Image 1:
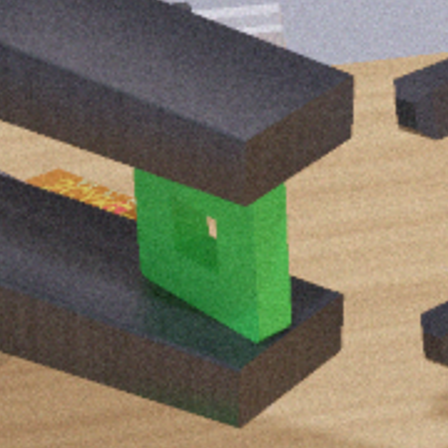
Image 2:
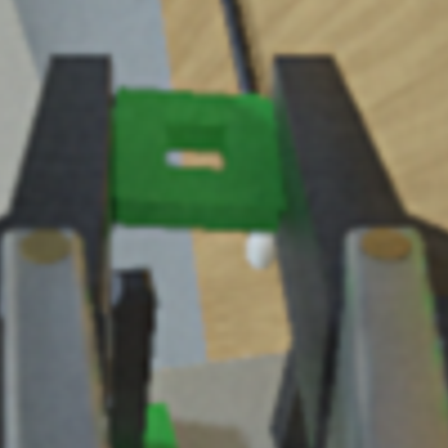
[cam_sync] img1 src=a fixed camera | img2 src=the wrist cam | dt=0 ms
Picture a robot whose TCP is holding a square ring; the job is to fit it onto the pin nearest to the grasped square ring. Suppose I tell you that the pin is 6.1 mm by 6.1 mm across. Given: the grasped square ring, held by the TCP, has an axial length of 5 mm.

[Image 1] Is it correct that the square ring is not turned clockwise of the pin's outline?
No
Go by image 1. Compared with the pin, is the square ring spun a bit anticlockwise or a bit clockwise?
clockwise
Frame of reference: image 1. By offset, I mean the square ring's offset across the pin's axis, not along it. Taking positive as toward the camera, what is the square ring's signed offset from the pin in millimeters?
-5.8 mm
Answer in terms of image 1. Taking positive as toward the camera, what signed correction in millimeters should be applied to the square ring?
+5.8 mm
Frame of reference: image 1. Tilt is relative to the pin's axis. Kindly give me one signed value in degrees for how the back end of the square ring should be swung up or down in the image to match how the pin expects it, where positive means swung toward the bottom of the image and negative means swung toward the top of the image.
-3°
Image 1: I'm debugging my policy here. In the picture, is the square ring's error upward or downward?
Downward
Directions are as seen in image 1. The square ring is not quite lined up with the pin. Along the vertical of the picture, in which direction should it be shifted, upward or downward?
Upward
